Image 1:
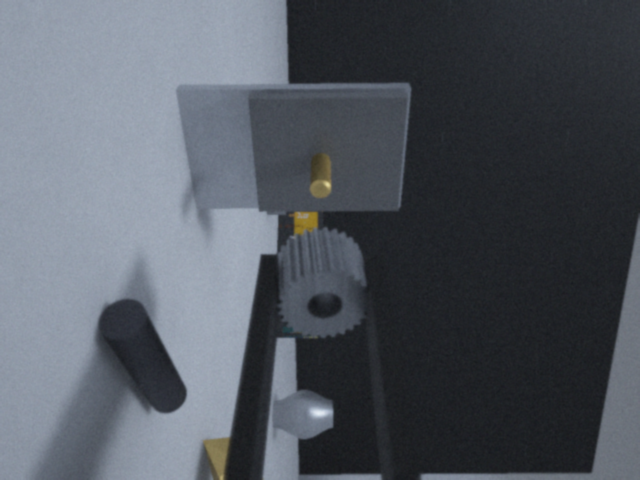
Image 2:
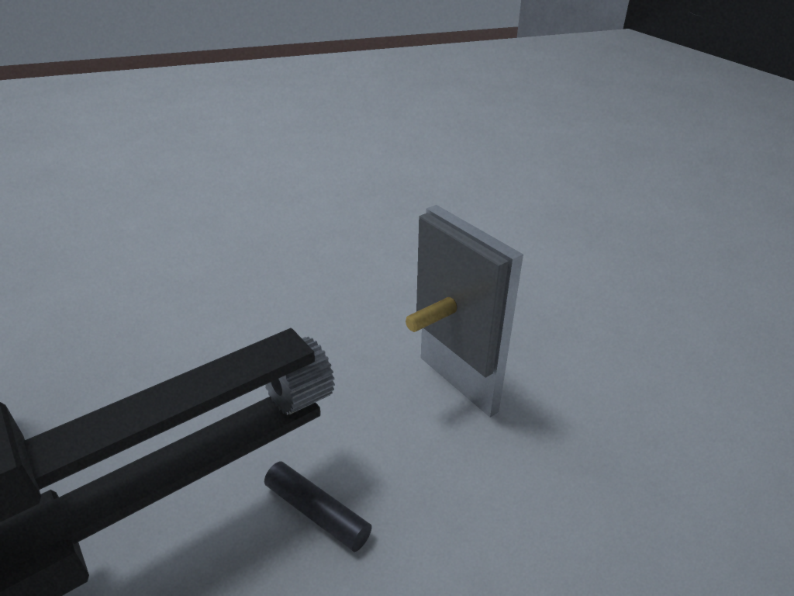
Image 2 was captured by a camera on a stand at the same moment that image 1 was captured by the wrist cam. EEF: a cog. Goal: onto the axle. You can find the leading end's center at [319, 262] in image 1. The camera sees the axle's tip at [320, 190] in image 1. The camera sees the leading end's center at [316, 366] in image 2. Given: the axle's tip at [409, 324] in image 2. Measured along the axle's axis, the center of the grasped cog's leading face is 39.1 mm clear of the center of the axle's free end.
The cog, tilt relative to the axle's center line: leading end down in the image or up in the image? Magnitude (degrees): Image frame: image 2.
down, 2°
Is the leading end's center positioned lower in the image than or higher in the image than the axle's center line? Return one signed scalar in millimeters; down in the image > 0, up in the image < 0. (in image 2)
-0.8
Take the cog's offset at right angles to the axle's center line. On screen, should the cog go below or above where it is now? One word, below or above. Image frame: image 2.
below
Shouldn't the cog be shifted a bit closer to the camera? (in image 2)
Yes
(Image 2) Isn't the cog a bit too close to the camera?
No
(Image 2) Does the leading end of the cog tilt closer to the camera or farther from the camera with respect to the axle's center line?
farther
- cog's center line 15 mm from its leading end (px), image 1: [324, 303]
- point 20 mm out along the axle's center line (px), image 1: [320, 224]
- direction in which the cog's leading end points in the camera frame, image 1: [-0.09, -0.60, 0.79]
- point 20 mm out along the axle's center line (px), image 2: [365, 345]
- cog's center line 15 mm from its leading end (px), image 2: [277, 383]
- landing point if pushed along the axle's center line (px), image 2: [407, 323]
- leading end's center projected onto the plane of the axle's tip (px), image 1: [319, 186]
